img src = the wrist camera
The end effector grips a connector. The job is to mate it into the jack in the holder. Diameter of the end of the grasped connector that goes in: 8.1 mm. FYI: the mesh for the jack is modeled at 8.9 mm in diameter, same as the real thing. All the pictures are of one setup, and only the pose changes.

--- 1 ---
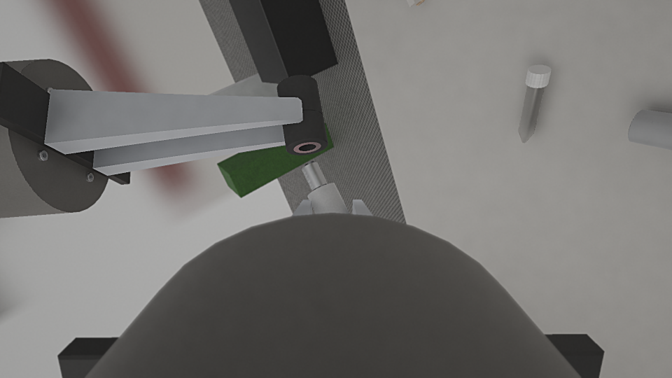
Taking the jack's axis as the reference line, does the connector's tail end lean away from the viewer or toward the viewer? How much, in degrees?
3° away
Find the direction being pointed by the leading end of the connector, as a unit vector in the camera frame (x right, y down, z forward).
[-0.43, -0.88, 0.18]

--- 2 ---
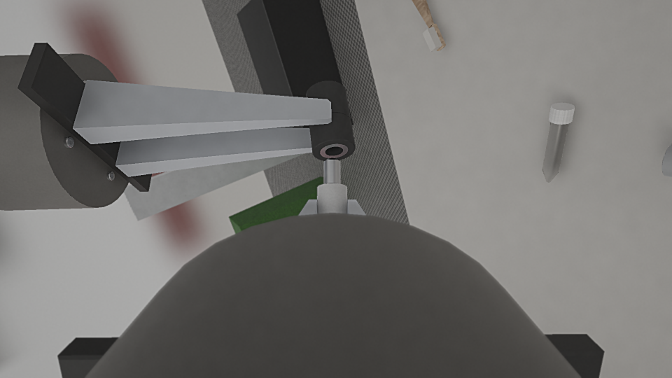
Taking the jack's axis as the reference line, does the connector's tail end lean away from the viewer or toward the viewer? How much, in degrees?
7° away
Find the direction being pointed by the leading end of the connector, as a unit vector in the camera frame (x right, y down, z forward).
[-0.01, -0.96, 0.29]

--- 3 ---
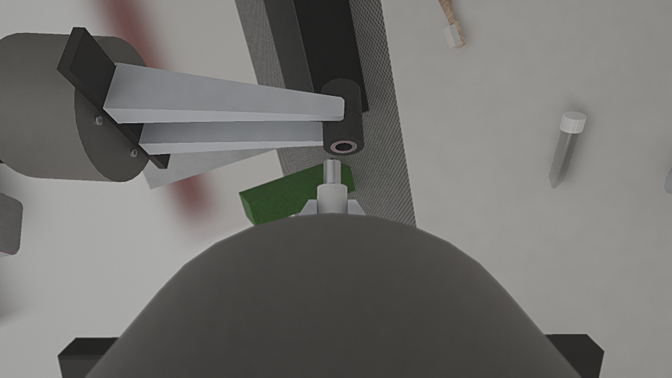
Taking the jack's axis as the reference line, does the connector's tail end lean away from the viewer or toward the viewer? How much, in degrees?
5° away
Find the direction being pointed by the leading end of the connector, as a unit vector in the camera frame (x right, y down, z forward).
[-0.01, -0.96, 0.29]

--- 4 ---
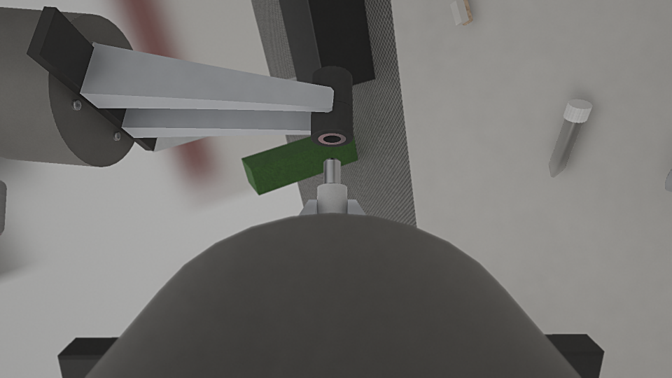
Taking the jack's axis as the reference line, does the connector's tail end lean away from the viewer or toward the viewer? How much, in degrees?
0°
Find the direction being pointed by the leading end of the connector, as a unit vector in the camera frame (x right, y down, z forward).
[-0.01, -0.96, 0.29]
